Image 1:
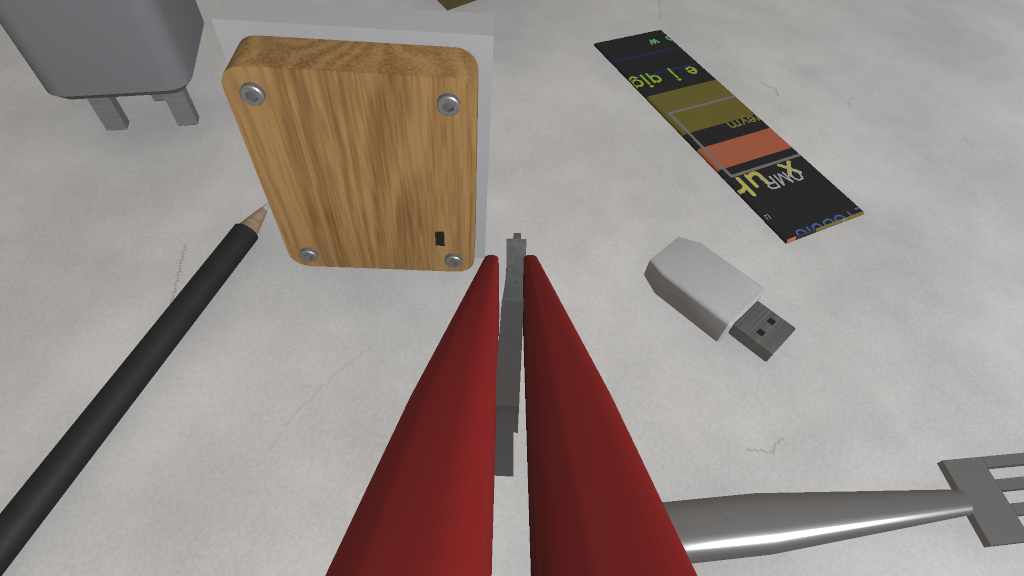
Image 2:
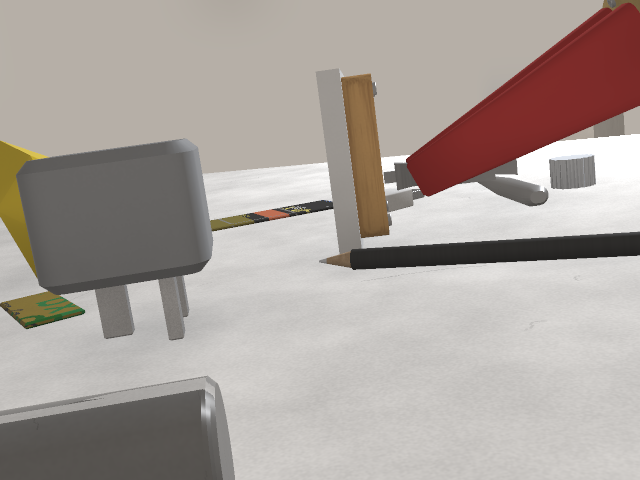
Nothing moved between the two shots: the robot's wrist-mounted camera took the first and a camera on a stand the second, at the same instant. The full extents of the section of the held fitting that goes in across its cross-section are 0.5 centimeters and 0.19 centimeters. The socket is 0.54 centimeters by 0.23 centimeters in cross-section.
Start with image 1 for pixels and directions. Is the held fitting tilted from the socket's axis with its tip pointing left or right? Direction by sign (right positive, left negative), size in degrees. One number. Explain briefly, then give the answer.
Tip at x=517, y=239
50 mm back along its center line: x=505, y=428
If it were straight, that would be at x=519, y=429
The difference has a component of 13.4 px left
At about 5.06 px/mm, that's 13.4 / 5.06 = 2.6 mm
Its rear end leans asin(2.6 / 50) = 3° that way, so its tip points right
Answer: 3
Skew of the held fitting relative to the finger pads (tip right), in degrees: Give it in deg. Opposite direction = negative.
3
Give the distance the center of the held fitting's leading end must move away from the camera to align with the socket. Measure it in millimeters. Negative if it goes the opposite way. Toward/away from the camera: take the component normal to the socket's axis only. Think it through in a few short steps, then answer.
Image 1: tip at x=517, y=239, socket at x=439, y=238
Image 2: tip at x=384, y=177, socket at x=382, y=188
Let g be the gap along the axis, d the offset away from image 1's camera, and s the offset to the right in image 1
s ≈ 19.4 mm
In image 1 it looks -2.0 mm out along the axis: 0.75 g + 0.66 d - 0.06 s = -2.0
In image 2 it looks -4.7 mm across the axis (down is positive): 0.99 d - 0.1 s = -4.7
Solving: g = 1.3 mm, d = -2.8 mm
Answer: 2.8
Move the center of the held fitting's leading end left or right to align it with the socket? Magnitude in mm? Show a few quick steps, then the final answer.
Tip at x=517, y=239, socket at x=439, y=238
Gap along the axis ≈ 1.3 mm
Pushed straight in, it lands at x=517, y=235
Its miss has a component of 77.1 px right
Scale that way ≈ 3.97 px/mm
Offset = 77.1 / 3.97 = 19.4 mm
Answer: left, 19.4 mm
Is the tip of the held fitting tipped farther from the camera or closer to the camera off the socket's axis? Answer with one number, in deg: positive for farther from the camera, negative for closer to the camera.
0
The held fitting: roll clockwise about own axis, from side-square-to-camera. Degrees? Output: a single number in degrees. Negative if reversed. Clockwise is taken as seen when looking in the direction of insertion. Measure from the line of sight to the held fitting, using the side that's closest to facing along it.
-2
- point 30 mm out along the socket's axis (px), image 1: x=429, y=340
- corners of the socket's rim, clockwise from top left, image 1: x=434, y=231, x=444, y=231, x=444, y=245, x=435, y=245
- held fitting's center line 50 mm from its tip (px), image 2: x=498, y=163
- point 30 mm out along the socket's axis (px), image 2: x=455, y=179
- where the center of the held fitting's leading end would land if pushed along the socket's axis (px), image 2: x=381, y=178
